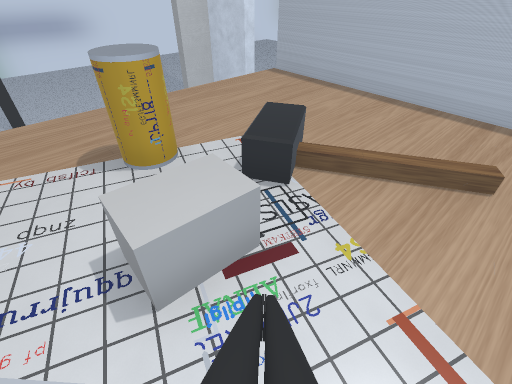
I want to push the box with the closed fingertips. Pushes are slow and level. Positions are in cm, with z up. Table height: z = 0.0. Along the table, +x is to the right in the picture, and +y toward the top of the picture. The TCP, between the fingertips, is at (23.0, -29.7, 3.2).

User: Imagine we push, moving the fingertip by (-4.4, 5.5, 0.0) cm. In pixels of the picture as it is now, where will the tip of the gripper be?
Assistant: (199, 235)

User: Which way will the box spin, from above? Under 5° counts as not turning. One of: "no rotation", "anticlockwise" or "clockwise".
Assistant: no rotation
